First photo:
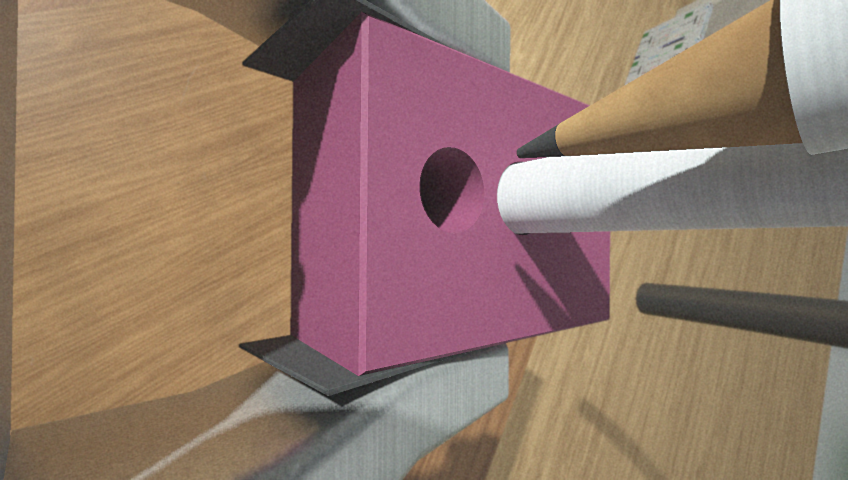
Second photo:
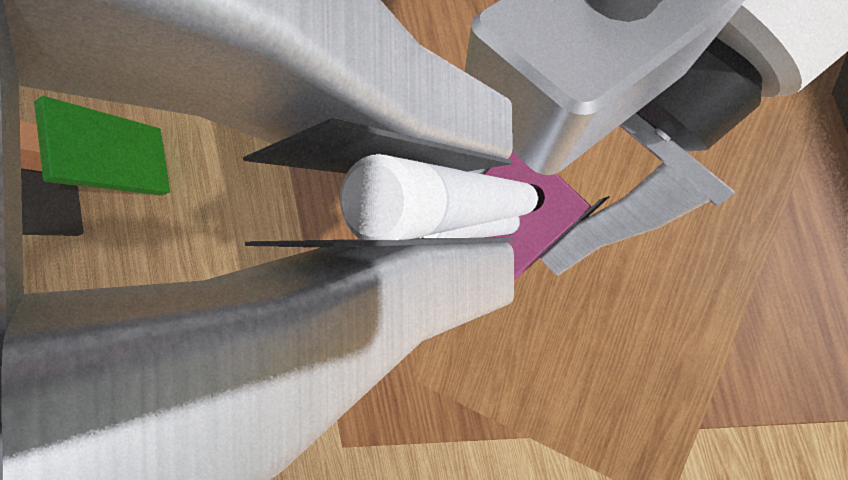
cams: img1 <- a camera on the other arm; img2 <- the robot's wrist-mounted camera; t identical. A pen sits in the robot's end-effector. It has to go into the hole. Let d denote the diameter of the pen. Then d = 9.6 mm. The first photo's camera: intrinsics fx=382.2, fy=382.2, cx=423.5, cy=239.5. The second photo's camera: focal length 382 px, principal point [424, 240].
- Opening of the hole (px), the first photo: [454, 190]
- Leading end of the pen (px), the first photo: [519, 153]
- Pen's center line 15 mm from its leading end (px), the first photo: [709, 95]
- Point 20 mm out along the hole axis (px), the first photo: [626, 162]
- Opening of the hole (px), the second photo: [530, 197]
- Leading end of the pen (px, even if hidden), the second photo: [531, 198]
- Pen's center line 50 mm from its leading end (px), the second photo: [494, 199]
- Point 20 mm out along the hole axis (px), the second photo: [518, 194]
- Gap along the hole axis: 10.6 mm
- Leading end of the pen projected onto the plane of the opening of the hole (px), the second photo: [537, 200]
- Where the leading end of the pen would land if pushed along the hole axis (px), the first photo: [447, 170]

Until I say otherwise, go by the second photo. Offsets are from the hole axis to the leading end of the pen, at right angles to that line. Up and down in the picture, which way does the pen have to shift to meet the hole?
Up

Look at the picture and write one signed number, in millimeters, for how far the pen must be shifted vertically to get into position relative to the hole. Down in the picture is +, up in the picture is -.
-0.9 mm

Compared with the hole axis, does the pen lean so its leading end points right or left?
Left

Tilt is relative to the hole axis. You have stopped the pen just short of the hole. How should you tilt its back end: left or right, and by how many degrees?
Left, 2°

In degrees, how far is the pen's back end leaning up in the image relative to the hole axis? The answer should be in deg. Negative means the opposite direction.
-3

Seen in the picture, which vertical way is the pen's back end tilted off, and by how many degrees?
Down, 3°

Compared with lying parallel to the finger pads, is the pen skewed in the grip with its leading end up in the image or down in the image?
Up
